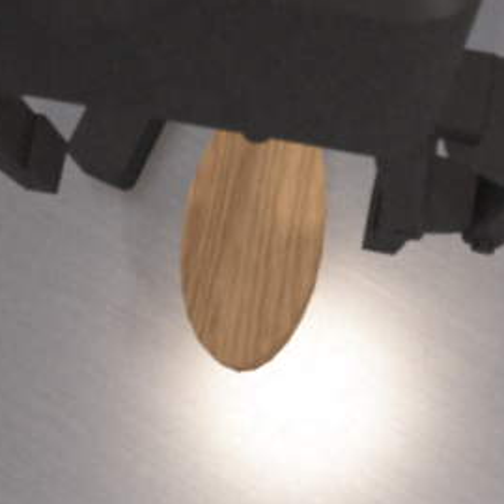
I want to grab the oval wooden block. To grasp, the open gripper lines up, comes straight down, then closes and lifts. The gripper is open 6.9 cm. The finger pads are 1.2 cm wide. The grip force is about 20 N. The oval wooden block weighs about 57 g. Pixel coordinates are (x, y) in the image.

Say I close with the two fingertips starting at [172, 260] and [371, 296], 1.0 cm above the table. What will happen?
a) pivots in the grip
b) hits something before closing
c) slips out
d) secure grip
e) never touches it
d
